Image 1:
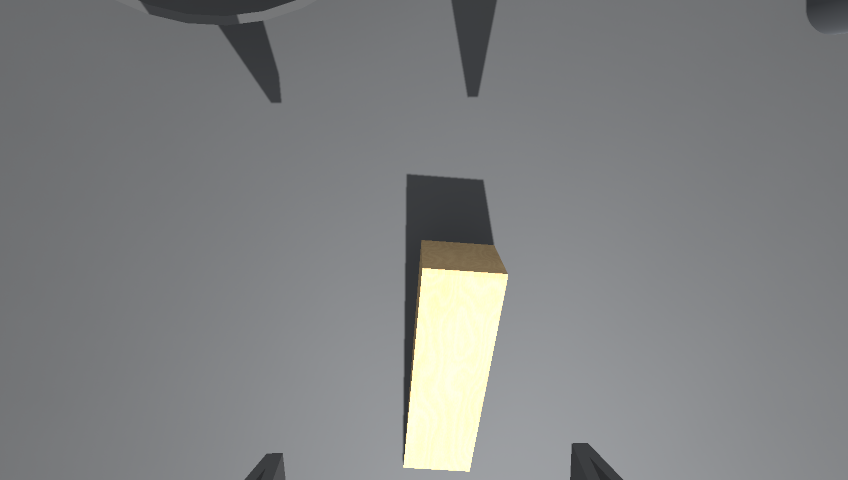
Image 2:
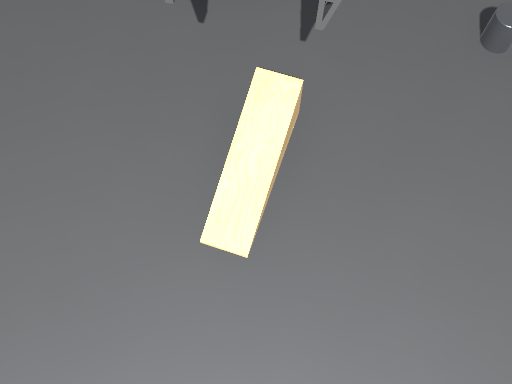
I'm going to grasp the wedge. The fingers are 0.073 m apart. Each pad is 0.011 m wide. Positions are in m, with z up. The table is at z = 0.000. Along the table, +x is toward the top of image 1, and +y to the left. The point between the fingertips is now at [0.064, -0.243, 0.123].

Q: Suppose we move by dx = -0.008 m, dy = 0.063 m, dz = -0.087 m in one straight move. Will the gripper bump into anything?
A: No

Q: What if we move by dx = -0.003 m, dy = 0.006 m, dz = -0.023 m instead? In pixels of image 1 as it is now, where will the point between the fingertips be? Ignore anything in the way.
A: [406, 425]
